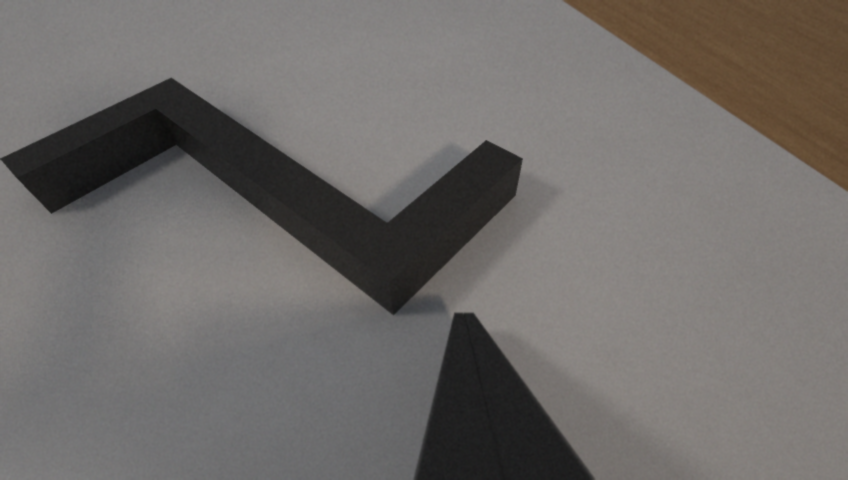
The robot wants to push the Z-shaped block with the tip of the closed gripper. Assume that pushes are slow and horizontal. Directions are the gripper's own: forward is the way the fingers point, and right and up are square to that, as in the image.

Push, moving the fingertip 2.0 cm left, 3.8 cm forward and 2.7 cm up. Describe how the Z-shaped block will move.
It slides, and turns counterclockwise by about 10° (seen from above).
